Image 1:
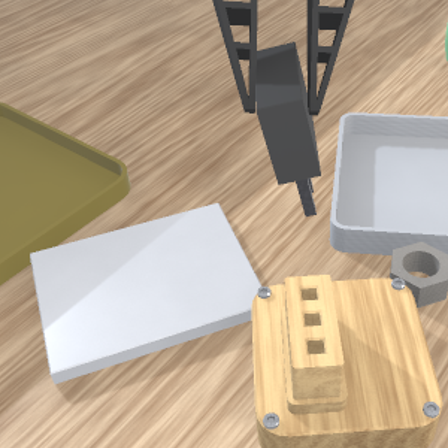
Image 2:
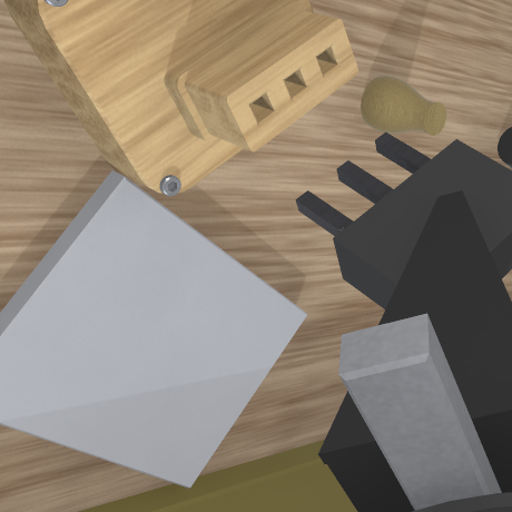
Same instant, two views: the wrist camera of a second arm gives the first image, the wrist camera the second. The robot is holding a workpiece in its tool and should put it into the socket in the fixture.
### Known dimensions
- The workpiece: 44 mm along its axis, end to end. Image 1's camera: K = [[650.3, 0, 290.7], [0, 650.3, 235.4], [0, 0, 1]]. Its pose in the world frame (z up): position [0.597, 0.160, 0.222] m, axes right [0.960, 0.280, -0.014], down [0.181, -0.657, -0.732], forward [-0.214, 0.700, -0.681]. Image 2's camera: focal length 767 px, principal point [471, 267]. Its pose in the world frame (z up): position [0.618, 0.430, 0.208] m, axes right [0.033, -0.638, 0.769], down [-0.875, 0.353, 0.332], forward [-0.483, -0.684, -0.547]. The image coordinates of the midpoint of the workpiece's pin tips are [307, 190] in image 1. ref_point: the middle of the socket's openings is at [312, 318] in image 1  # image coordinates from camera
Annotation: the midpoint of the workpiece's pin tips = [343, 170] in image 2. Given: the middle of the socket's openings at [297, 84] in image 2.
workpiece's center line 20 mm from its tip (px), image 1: [294, 140]
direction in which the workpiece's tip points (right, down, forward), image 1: [0.23, 0.74, 0.64]
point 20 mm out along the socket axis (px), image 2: [348, 100]
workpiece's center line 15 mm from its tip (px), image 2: [391, 201]
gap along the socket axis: 40 mm
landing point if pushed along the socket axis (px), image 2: [235, 128]
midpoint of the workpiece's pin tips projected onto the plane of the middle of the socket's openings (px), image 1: [307, 273]

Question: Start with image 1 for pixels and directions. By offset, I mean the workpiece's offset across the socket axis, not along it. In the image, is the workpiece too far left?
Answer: Yes

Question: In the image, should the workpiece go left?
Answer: No

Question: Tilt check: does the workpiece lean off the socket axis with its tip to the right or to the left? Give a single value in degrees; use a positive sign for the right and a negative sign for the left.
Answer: 12

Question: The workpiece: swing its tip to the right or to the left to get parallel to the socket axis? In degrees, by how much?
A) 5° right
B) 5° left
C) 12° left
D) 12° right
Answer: C

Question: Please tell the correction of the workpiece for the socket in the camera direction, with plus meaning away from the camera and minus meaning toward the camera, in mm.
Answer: -22 mm

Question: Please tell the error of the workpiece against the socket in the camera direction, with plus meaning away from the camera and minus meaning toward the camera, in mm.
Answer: +22 mm

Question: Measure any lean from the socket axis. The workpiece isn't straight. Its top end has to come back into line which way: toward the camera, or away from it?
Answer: toward

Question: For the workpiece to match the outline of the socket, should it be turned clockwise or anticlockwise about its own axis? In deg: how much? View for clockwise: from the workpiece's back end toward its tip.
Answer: 1° anticlockwise

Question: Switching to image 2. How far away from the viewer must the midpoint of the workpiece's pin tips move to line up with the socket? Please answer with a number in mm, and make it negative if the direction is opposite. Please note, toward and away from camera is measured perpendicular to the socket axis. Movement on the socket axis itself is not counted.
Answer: 15

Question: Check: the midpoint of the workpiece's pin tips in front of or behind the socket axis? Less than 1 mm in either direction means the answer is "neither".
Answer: in front
